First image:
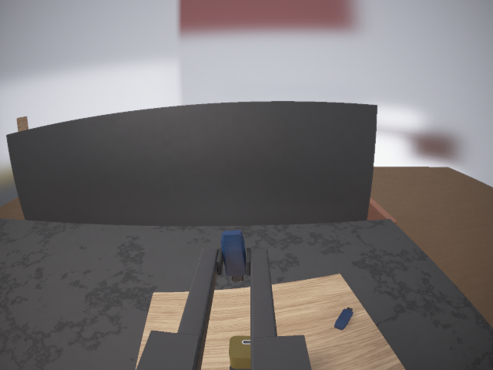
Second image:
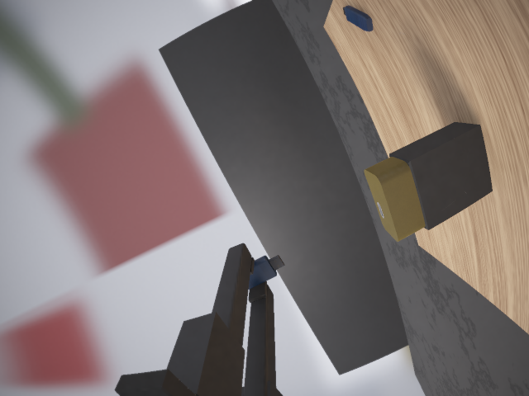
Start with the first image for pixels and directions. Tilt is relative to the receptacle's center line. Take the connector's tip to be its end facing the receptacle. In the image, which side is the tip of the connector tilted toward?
Right

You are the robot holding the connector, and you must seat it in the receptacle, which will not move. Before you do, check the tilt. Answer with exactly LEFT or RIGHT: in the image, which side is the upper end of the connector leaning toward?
LEFT

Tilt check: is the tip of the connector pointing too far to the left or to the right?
right

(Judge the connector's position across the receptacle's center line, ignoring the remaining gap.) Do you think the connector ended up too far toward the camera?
No

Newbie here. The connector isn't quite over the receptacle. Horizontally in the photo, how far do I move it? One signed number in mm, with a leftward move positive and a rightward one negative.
-4.9 mm

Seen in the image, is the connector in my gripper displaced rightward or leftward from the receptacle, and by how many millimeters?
Leftward, 4.9 mm
